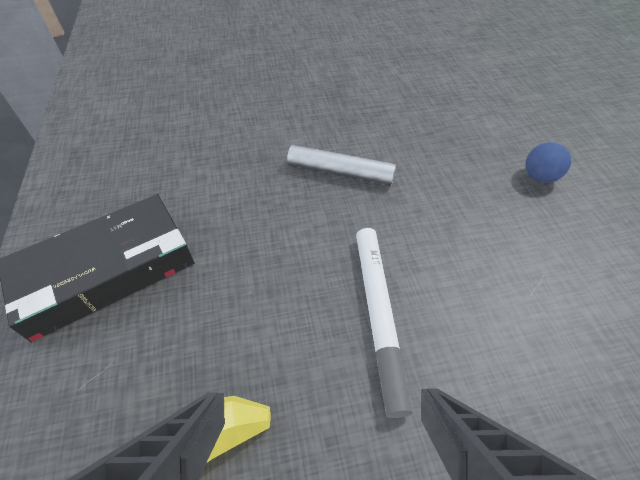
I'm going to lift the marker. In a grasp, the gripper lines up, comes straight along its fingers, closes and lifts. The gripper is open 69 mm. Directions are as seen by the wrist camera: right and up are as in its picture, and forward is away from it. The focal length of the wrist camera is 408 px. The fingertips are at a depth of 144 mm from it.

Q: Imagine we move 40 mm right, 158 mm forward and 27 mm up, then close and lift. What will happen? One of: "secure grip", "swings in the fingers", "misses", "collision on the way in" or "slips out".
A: secure grip

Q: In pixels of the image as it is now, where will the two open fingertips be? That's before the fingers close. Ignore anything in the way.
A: (329, 284) and (422, 282)

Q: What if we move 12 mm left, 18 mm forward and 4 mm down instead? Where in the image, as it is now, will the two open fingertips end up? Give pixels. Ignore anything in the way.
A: (204, 399) and (378, 396)

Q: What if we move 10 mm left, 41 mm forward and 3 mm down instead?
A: (223, 377) and (376, 374)

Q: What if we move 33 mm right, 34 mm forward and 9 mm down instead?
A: (319, 397) and (478, 394)

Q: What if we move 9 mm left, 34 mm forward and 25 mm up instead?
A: (222, 318) and (381, 315)
